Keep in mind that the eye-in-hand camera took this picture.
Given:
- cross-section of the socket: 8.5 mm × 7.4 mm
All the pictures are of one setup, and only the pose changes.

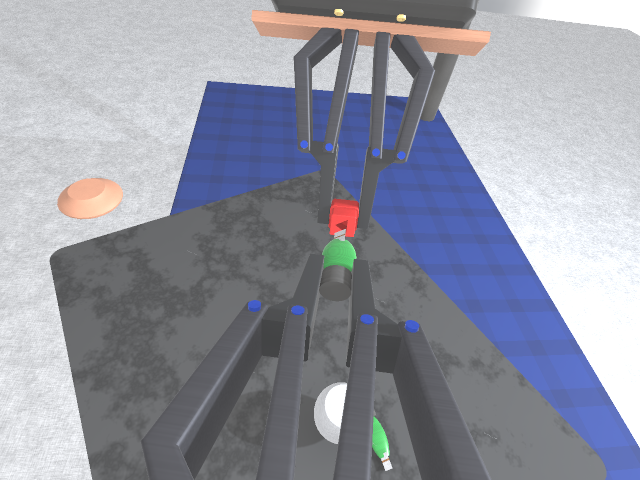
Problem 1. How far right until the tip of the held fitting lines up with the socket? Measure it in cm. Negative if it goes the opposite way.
0.0

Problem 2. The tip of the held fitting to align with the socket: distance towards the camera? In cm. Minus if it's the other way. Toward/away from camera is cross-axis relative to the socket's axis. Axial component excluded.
0.0
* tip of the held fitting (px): (341, 233)
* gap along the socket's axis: 1.0 cm

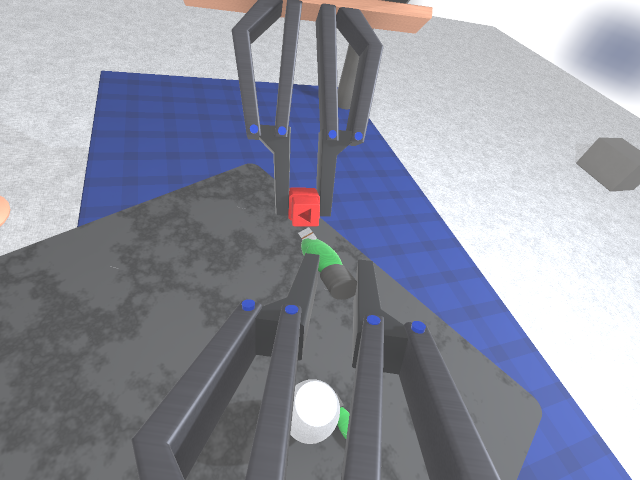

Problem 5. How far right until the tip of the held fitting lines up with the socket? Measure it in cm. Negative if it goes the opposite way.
0.3

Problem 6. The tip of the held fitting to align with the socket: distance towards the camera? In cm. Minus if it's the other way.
0.9
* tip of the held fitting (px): (304, 232)
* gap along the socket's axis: 0.1 cm

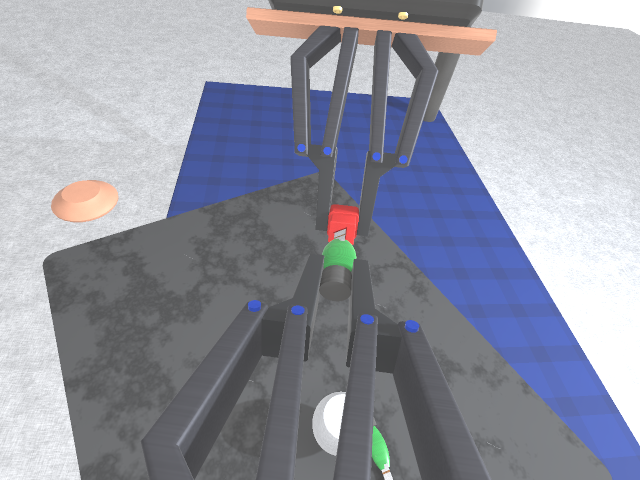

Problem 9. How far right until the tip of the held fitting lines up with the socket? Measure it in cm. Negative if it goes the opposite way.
0.0

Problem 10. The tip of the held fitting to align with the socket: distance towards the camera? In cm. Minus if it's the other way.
0.0
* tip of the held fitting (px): (341, 233)
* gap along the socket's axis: 0.0 cm

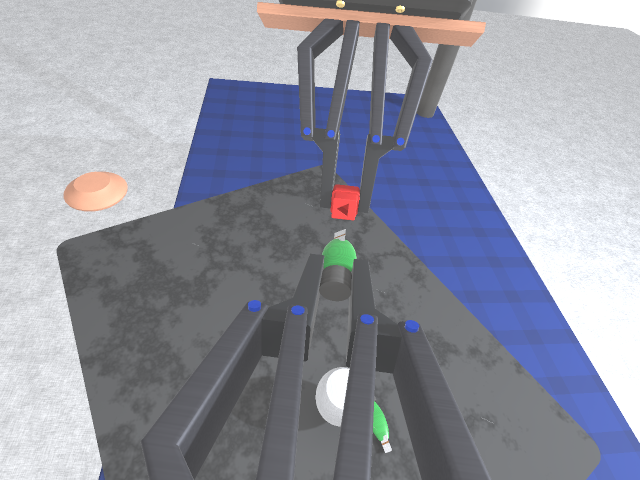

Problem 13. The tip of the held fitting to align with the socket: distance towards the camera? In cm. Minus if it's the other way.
0.6
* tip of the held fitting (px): (341, 233)
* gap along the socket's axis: 2.3 cm

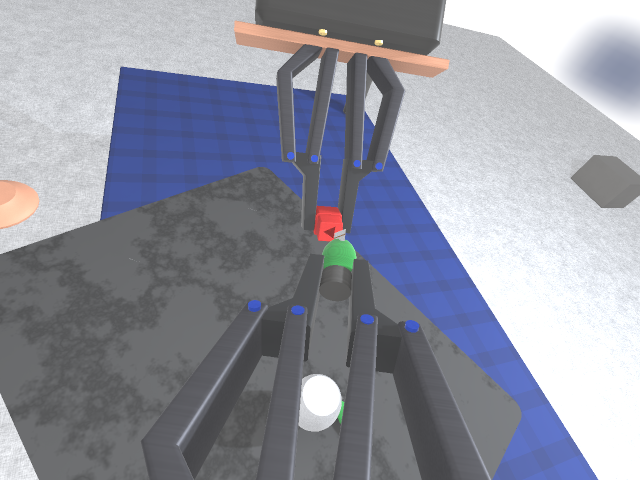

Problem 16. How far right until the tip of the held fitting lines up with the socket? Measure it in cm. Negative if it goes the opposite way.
-0.6

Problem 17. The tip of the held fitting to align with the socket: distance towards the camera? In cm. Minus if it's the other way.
-0.9
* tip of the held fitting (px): (341, 233)
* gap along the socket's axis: 2.3 cm
